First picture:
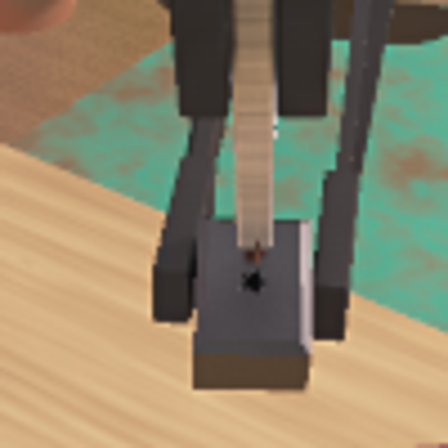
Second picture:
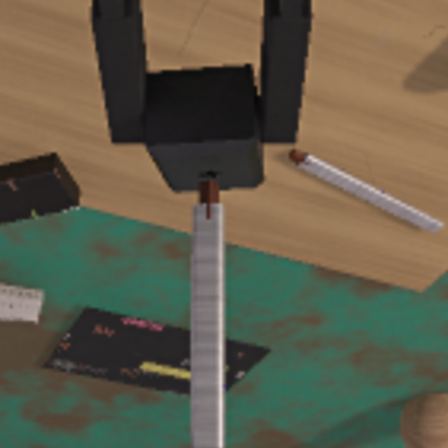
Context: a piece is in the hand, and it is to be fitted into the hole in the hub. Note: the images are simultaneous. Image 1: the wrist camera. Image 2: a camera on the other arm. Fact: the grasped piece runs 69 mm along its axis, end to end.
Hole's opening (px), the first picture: (253, 281)
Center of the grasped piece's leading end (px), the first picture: (255, 255)
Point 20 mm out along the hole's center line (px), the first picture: (257, 219)
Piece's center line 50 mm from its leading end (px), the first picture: (253, 74)
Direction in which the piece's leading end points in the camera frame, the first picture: [0.02, 0.50, 0.87]
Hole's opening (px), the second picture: (208, 175)
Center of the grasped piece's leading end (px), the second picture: (207, 182)
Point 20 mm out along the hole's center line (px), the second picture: (212, 277)
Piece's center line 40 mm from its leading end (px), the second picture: (207, 397)
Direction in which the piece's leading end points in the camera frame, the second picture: [0.00, -0.98, 0.19]
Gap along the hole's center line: 2.6 mm
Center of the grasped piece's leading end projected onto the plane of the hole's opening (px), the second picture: (207, 169)
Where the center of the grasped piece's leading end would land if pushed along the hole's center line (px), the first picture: (254, 263)

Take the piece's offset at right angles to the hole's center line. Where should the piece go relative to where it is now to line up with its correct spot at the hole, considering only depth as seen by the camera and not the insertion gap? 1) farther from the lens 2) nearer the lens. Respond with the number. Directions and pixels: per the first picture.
2

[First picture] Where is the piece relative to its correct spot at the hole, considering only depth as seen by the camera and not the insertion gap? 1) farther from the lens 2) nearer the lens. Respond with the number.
1

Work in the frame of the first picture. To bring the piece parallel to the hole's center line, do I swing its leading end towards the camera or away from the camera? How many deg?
Towards, 0.3 degrees

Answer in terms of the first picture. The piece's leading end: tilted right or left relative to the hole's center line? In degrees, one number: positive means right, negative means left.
2.0

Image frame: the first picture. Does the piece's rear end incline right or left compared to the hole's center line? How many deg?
Left, 2.0 degrees

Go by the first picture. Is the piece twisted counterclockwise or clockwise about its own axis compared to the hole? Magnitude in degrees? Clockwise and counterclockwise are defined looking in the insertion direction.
Hard to tell from this view: somewhere between 6.0 degrees clockwise and 46.0 degrees counterclockwise. A closer look or another angle would help.

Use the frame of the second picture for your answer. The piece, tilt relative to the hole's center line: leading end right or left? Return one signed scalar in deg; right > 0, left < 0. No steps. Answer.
2.0

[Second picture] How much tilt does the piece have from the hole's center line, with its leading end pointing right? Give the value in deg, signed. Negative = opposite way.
2.0
